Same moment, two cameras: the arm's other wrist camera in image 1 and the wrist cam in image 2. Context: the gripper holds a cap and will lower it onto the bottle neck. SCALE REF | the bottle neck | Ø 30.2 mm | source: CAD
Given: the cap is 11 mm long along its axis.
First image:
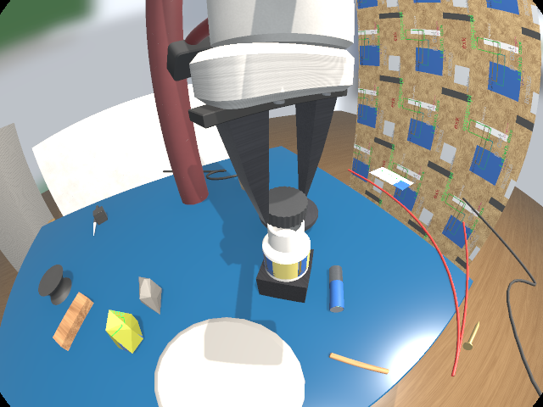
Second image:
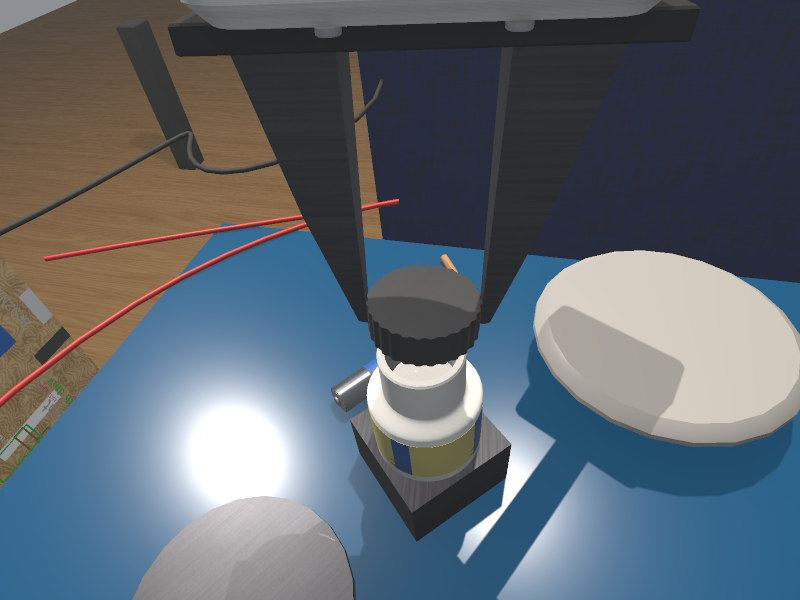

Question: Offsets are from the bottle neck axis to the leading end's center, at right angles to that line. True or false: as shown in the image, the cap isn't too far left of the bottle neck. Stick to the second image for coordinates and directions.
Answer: True

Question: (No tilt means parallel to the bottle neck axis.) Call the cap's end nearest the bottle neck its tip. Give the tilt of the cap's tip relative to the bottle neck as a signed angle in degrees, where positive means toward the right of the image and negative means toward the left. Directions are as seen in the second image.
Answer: -3°

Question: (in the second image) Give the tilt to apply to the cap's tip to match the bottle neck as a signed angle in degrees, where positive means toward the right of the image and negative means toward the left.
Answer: +3°

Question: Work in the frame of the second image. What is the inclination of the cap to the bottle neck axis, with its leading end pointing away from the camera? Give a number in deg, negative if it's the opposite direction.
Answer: -5

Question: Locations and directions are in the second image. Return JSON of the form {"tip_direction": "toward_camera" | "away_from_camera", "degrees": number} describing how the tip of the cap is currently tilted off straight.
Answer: {"tip_direction": "toward_camera", "degrees": 5}
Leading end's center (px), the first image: (284, 211)
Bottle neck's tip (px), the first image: (285, 223)
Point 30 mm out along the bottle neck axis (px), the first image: (285, 191)
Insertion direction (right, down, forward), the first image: [0.06, 0.82, 0.58]
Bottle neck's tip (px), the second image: (420, 350)
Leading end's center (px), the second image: (423, 325)
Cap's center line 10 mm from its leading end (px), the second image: (423, 301)
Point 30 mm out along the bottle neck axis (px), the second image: (415, 285)
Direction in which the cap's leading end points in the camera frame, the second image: [0.04, 0.76, 0.65]
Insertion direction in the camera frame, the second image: [0.09, 0.70, 0.71]
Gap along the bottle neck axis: 13 mm
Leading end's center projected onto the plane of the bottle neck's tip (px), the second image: (425, 350)
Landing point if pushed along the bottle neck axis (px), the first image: (284, 224)

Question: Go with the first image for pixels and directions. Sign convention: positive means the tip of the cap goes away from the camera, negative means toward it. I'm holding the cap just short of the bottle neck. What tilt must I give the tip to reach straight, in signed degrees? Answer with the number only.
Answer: -6

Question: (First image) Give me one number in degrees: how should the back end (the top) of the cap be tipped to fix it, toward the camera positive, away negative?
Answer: -6°
